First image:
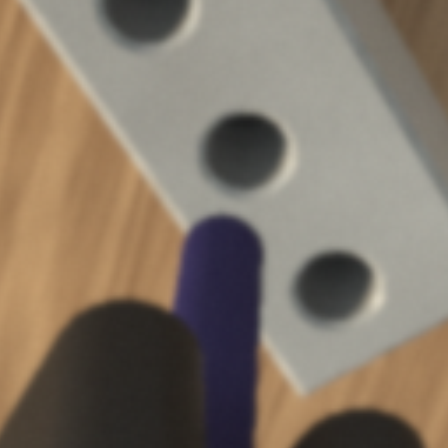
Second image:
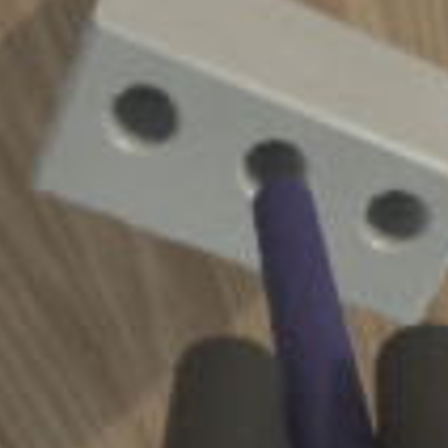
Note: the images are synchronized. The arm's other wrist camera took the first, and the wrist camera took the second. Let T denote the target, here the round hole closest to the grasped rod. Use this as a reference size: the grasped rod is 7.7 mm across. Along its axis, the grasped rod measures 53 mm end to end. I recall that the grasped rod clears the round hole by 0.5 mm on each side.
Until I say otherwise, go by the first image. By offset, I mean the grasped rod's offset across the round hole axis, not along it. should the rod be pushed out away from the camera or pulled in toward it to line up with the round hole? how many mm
pulled in toward the camera, 2.4 mm
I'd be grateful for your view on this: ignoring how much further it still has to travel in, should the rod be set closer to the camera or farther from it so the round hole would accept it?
closer
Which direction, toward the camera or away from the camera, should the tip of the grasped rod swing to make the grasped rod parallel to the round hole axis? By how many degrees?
3° toward
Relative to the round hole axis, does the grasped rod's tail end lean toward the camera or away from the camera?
toward
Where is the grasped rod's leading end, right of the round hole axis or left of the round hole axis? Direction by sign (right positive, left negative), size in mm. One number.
-2.7
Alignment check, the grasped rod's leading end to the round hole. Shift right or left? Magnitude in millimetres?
2.7 mm right
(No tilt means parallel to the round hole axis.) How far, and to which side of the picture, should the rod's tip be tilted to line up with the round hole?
3° to the left
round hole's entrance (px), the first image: (247, 154)
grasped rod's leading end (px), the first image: (222, 251)
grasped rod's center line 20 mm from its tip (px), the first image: (212, 351)
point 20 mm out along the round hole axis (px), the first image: (251, 243)
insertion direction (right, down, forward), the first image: [-0.05, -0.48, 0.87]
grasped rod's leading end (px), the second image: (282, 205)
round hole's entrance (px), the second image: (273, 172)
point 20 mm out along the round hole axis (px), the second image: (277, 242)
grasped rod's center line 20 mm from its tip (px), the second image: (301, 291)
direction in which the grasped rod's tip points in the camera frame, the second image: [-0.19, -0.53, 0.83]
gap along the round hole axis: 16.9 mm
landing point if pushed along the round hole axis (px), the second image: (279, 148)
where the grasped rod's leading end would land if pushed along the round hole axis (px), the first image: (221, 176)
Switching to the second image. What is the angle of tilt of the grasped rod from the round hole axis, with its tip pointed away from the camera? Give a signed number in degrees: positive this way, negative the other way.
-1
